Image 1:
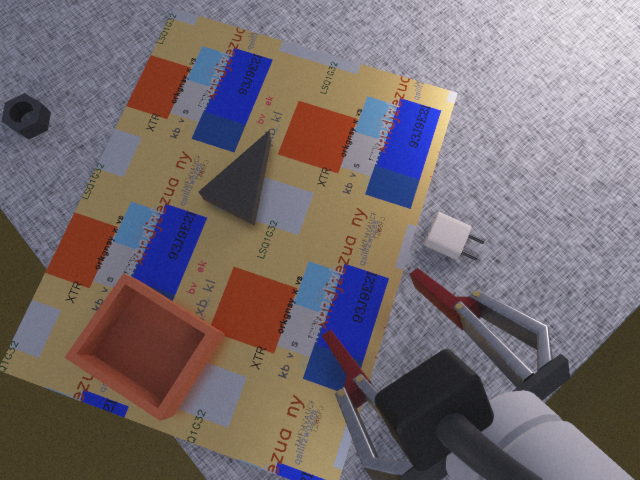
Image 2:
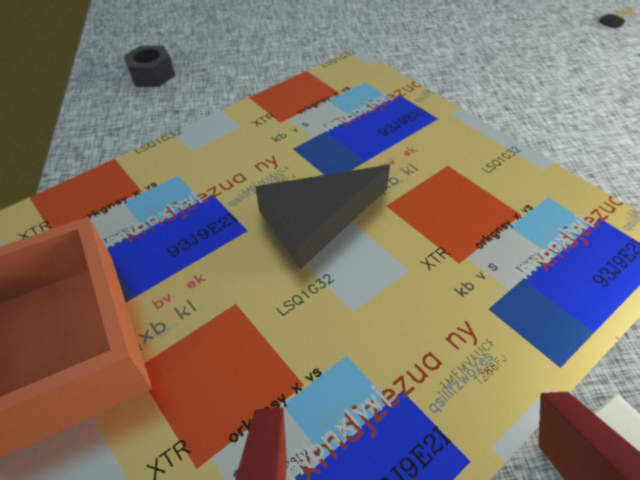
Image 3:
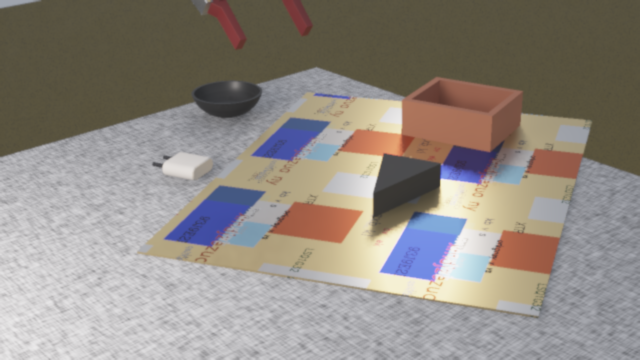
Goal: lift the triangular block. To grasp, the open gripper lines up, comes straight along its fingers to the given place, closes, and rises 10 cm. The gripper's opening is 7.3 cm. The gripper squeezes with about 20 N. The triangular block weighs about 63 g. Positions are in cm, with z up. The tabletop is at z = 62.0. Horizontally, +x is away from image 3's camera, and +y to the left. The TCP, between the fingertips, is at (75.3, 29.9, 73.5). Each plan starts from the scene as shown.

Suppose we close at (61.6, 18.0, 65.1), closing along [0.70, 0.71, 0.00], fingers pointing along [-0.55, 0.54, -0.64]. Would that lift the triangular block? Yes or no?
No

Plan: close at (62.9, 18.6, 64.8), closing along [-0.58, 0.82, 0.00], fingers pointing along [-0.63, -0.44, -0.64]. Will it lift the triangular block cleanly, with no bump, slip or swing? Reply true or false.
false

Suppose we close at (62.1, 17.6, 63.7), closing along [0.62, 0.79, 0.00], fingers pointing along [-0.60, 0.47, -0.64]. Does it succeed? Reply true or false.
true

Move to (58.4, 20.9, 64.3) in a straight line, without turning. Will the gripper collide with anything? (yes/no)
yes
